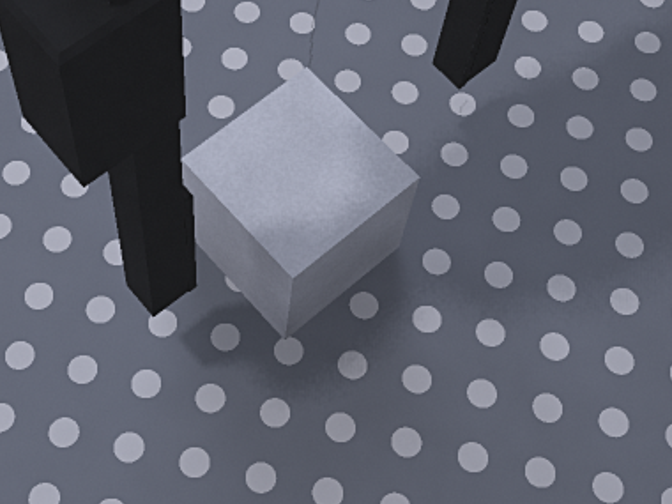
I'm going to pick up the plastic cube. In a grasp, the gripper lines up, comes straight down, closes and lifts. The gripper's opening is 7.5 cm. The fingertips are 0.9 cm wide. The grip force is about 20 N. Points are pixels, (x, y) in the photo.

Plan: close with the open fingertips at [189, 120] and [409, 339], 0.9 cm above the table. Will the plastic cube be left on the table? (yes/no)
no
